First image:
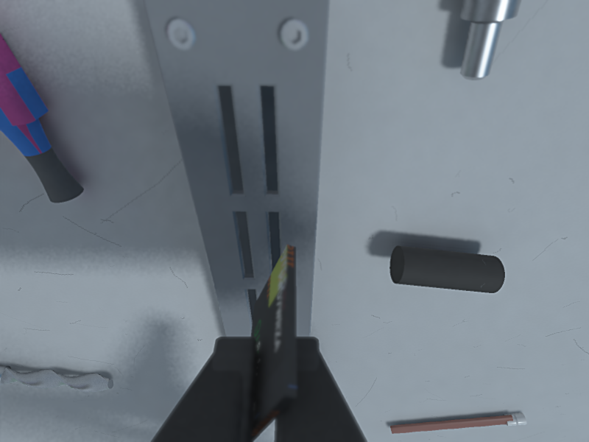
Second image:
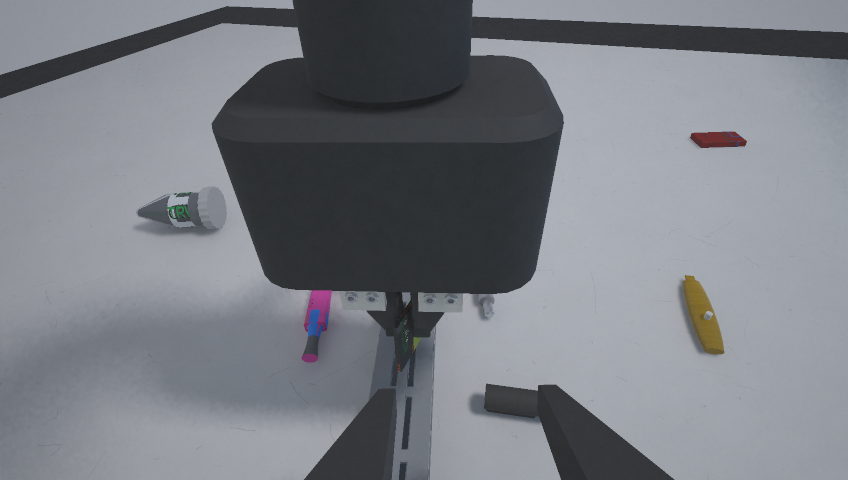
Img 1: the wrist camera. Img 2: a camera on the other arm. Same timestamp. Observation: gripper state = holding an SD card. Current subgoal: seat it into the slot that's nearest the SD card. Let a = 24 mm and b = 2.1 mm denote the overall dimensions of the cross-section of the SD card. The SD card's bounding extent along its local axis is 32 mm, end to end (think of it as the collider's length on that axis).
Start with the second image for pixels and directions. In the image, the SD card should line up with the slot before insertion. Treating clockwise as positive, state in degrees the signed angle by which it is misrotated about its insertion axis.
+22°
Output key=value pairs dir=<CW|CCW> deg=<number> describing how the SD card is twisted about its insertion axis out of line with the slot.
dir=CW deg=22
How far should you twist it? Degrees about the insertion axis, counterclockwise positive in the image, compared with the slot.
+22
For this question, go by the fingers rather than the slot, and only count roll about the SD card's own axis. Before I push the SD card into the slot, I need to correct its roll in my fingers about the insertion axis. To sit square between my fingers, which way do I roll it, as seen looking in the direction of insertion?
Counterclockwise
